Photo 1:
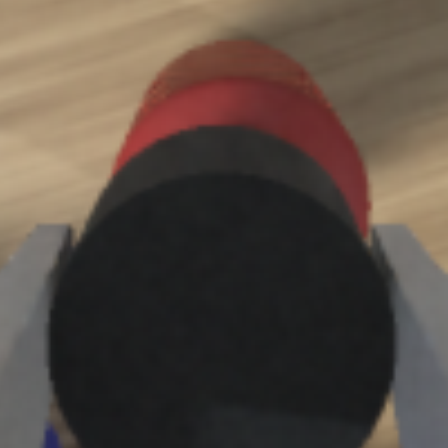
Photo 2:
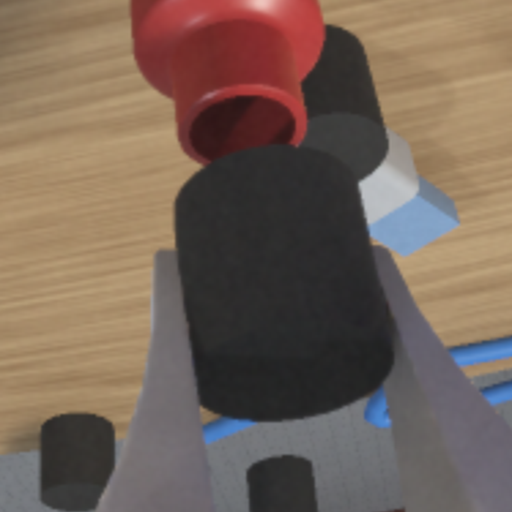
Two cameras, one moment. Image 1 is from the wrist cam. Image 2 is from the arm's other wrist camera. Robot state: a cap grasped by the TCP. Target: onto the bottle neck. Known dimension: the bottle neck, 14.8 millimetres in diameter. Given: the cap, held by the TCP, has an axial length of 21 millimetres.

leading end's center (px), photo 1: (221, 263)
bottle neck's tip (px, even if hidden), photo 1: (241, 241)
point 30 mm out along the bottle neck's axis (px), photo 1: (249, 352)
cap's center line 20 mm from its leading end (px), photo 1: (221, 340)
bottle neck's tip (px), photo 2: (242, 131)
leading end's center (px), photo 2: (266, 203)
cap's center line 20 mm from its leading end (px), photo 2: (289, 366)
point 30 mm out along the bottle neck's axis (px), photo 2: (274, 364)
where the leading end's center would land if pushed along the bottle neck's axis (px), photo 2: (256, 134)
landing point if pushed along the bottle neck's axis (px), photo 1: (221, 234)
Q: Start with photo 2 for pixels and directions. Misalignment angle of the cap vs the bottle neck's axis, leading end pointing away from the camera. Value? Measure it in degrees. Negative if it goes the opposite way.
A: 0
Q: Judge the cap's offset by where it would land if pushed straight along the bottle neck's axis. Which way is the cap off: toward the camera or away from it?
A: Away from the camera, 0.9 mm.
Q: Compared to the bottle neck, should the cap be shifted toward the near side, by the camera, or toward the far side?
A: Toward the near side, 0.9 mm.
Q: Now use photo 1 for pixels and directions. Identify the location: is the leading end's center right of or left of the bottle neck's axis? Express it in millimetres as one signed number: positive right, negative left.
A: -1.6
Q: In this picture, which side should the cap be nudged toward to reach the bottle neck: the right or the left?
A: It should be nudged toward the right.
